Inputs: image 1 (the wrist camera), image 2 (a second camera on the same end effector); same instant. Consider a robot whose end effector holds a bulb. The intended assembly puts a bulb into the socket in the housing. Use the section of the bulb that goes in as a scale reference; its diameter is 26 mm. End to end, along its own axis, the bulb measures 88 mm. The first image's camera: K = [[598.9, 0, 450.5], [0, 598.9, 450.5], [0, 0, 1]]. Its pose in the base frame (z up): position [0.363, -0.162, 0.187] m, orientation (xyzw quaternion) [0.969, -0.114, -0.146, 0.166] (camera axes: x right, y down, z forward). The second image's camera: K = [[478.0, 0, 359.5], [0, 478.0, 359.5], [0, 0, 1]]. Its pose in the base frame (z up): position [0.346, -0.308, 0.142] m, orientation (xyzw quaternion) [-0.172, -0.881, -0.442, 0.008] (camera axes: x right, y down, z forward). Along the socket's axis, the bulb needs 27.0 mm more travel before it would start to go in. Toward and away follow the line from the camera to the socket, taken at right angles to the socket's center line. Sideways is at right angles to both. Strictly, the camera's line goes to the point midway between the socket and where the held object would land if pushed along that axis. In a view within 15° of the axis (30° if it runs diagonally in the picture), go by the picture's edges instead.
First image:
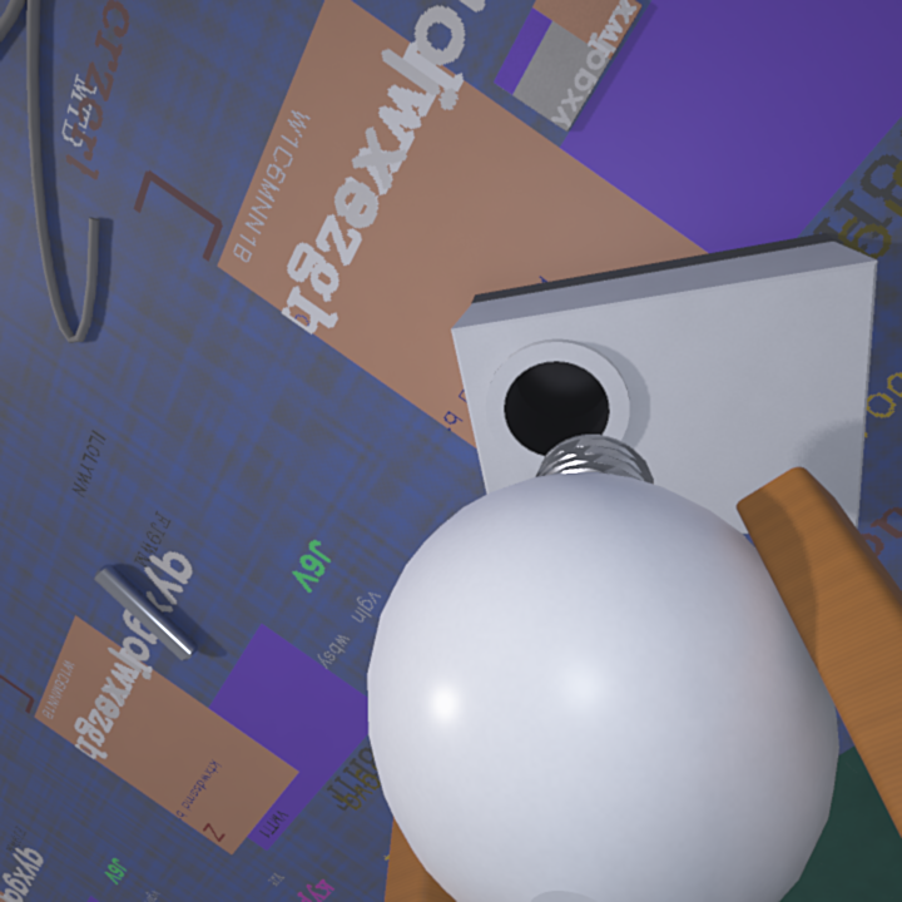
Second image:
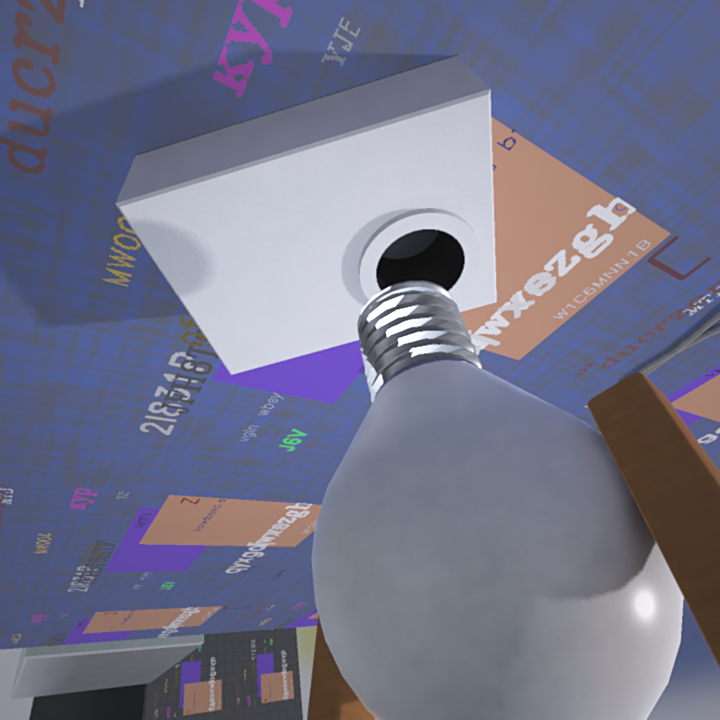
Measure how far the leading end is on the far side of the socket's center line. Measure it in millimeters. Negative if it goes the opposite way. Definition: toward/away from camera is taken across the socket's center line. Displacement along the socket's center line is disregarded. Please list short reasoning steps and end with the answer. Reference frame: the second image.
The second image: leading end at [406, 318], socket at [420, 269]
The first image: leading end at [592, 485], socket at [555, 411]
Let g be the gap along the axis, d the offset away from the second image's camera, and s the offset to the right in the second image
s ≈ -8.2 mm
In the second image it looks 9.8 mm out along the axis: 0.62 g + 0.78 d + 0.03 s = 9.8
In the first image it looks 14.7 mm out along the axis: 0.39 g - 0.84 d + 0.38 s = 14.7
Solving: g = 27.1 mm, d = -8.6 mm
Answer: -8.6
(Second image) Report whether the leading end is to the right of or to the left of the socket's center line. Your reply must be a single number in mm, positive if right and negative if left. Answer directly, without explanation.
-8.2
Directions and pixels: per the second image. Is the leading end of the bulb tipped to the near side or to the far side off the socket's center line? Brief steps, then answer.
If it were straight, the bulb would be seen about 43° from end-on
It's seen about 46° from end-on
Its tail end leans 46 - 43 = 3° to the far side, so its leading end points to the near side
Answer: Near side
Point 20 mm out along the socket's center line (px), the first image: [549, 444]
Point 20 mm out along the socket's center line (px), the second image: [437, 312]
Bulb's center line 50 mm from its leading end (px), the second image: [464, 505]
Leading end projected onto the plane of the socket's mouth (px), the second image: [386, 257]
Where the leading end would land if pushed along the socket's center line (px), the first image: [594, 434]
